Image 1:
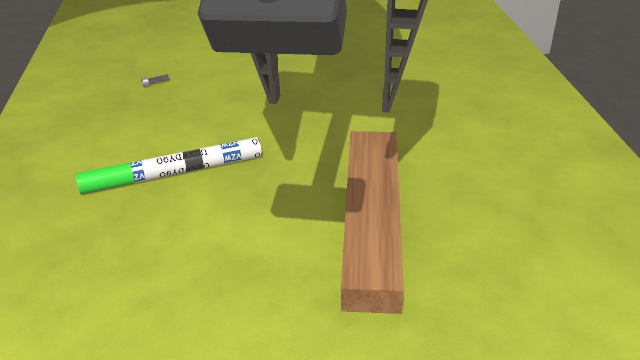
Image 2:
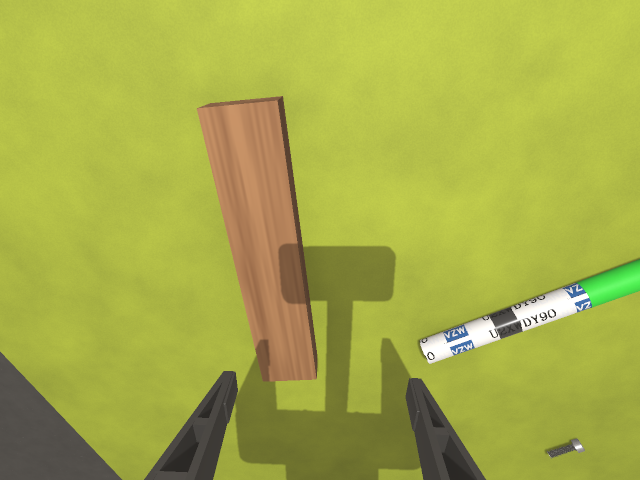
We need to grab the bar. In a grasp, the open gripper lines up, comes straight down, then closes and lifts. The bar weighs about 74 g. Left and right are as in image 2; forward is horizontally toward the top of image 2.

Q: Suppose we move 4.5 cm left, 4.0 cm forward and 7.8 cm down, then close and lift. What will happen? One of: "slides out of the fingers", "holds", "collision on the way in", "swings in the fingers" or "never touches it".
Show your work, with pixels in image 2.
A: Open fingertips: (182, 212) and (306, 216)
Their height above the table: 0.6 cm
Way in: clear.
The fingers overlap it by 1.3 cm from their tips.
Width at the pads: 3.9 cm
Once gripped, the pads press on it about 10° from head-on.
Weight: about 74 g
Center of mass: (271, 262), 2.8 cm horizontally from the middle of where it's gripped
The pads can hold that.
Answer: holds

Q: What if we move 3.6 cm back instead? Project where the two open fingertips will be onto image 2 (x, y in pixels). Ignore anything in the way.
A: (245, 436) and (397, 442)

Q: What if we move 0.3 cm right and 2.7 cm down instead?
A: (257, 334) and (403, 340)

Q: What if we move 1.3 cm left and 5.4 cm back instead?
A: (221, 458) and (365, 464)

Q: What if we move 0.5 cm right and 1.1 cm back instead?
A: (251, 400) and (415, 406)

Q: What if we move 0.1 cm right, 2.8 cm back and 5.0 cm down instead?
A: (265, 343) and (386, 348)

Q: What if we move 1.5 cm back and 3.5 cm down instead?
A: (256, 346) and (390, 351)

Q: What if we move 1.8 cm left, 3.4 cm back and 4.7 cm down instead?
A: (232, 353) and (352, 358)
